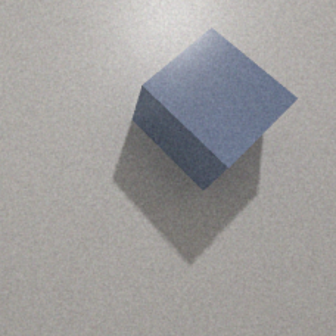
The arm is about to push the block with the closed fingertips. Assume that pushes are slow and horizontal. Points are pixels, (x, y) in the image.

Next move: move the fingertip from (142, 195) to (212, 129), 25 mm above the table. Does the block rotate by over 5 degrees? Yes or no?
Yes
